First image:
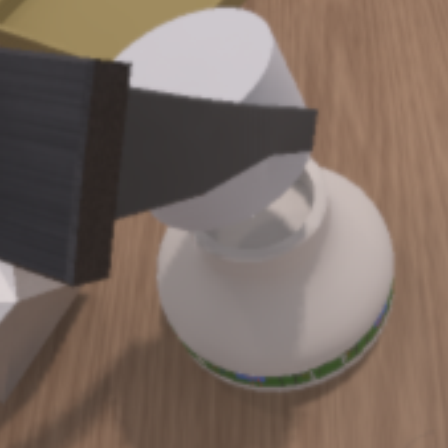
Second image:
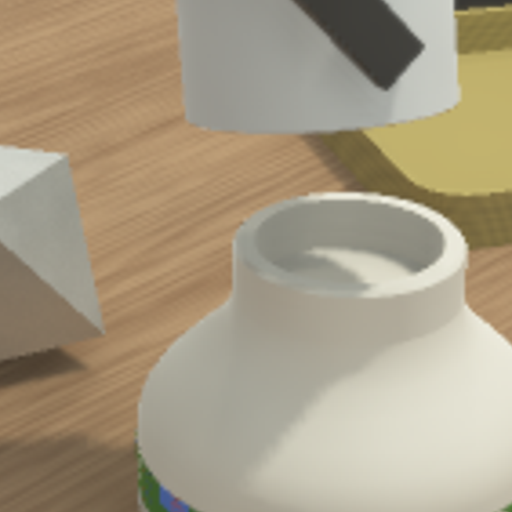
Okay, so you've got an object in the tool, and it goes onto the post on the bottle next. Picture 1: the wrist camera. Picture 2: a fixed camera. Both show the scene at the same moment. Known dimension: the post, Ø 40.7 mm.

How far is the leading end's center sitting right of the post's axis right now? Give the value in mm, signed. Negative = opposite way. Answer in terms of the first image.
-3.9

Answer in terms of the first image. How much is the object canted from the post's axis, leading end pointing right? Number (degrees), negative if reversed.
10

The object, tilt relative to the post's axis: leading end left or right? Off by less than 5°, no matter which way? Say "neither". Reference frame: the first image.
Right

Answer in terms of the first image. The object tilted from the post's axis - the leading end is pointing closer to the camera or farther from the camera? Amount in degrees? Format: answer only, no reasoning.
10° closer

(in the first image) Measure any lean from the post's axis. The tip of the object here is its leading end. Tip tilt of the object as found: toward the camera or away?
As found, the tip is tilted 10° toward the camera.

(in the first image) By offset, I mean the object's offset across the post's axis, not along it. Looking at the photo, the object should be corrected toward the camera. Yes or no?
No
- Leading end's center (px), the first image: (226, 157)
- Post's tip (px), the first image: (254, 197)
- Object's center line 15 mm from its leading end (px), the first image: (200, 114)
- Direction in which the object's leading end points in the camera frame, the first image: [0.34, 0.69, 0.64]
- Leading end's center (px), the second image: (322, 109)
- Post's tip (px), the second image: (350, 239)
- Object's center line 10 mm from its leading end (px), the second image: (318, 50)
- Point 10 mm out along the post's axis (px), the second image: (351, 187)
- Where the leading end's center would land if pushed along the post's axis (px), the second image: (318, 245)
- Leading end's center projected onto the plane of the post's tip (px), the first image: (244, 214)
